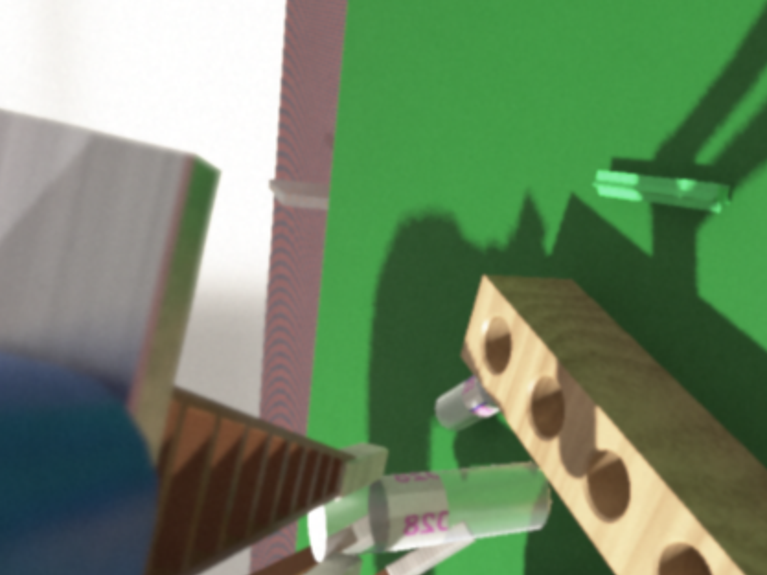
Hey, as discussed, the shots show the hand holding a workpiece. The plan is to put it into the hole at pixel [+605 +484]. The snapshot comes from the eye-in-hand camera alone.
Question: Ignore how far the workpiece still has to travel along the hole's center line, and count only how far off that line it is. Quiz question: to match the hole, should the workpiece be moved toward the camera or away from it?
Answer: Toward it
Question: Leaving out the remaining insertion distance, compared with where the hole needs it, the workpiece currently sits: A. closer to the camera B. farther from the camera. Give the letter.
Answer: B
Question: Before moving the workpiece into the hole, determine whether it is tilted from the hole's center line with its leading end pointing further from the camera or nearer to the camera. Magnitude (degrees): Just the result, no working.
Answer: 4 degrees nearer
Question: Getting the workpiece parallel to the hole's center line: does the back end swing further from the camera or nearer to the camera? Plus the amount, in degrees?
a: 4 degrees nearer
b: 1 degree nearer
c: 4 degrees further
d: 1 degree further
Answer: a
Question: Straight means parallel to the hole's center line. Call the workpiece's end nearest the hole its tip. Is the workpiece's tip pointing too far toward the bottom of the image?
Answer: Yes
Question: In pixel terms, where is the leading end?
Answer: x=535, y=495
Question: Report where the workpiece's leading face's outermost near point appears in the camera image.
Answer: x=549, y=492
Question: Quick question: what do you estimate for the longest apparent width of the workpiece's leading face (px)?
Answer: 60
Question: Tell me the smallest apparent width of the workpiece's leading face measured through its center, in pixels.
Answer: 28
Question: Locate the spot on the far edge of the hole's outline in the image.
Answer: x=584, y=487
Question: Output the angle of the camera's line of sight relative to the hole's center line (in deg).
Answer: 52
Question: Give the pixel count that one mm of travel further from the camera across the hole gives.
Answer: 2.1
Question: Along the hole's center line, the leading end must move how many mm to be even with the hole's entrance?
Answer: 15 mm
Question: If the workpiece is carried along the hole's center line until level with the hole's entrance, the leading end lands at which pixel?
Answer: x=575, y=488
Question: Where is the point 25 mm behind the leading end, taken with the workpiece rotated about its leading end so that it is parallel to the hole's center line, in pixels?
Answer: x=462, y=506
